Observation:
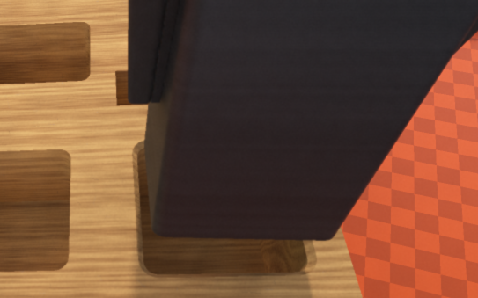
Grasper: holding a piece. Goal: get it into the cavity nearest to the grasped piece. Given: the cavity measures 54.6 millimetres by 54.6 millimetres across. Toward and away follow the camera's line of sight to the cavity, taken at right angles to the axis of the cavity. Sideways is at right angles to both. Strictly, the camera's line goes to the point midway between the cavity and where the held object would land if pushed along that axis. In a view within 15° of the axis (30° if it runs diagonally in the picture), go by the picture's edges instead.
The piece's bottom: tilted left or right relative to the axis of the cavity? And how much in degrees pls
right, 5.9°
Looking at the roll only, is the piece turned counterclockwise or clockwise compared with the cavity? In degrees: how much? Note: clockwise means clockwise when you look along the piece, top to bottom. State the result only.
clockwise, 2.1°
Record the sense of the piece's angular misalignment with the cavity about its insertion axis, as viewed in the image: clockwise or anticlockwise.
clockwise
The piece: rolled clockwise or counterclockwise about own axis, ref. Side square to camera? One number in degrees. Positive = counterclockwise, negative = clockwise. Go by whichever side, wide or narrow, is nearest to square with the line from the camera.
20.6
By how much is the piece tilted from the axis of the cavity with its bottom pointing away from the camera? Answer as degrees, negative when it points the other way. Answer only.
-15.6
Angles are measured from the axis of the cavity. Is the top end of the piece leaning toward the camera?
No
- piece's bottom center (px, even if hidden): [226, 183]
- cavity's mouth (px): [217, 201]
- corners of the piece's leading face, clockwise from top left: [145, 140], [283, 142], [334, 241], [154, 237]
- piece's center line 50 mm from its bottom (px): [280, 12]
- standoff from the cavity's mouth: 10.1 mm
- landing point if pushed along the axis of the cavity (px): [219, 200]
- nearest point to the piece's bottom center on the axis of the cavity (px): [224, 184]
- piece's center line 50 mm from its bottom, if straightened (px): [290, 45]
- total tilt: 16.7°
